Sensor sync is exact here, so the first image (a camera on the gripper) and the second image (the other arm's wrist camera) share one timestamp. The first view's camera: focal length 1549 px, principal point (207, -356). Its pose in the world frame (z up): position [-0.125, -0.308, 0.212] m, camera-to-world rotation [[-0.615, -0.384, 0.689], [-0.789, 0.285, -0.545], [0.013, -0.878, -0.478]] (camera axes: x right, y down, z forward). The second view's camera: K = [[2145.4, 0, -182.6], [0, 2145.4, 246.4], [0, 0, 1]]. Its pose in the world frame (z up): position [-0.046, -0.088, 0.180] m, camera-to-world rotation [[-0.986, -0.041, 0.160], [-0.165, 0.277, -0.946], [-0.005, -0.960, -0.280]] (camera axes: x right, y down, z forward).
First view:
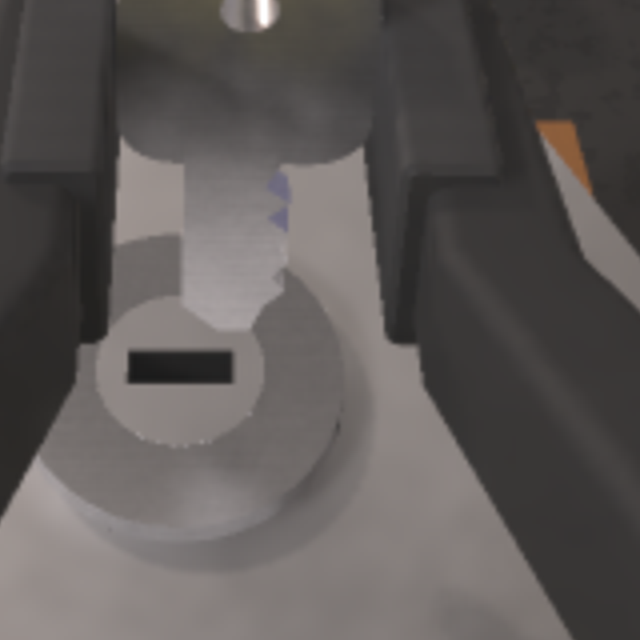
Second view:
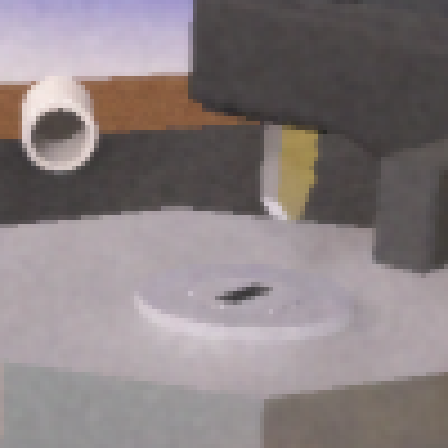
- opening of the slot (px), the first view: (180, 367)
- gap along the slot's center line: 10.2 mm
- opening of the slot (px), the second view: (245, 294)
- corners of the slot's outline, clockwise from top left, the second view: (213, 298), (255, 284), (276, 289), (234, 304)
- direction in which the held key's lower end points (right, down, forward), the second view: [-0.01, 0.96, 0.27]
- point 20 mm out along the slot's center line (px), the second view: (252, 144)
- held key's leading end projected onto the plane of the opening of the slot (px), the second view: (282, 292)
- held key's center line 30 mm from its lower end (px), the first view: (246, 35)
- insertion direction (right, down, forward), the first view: [-0.01, 0.88, 0.48]
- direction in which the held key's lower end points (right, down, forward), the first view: [-0.03, 0.88, 0.48]

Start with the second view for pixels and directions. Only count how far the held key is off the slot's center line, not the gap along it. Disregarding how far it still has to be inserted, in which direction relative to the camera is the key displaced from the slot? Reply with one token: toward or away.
away

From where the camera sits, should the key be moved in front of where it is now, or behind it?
in front
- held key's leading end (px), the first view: (232, 316)

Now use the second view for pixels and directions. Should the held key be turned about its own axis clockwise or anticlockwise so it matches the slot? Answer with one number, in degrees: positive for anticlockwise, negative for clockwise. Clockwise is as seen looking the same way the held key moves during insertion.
0.0
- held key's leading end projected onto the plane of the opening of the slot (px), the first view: (230, 398)
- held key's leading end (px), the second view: (287, 217)
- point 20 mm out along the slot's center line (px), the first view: (181, 201)
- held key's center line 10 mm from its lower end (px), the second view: (292, 141)

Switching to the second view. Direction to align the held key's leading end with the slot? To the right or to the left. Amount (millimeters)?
left, 4.8 mm

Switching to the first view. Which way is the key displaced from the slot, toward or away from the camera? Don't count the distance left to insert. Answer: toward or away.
toward

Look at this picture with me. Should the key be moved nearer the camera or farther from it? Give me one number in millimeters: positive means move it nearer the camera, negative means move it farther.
-2.8 mm
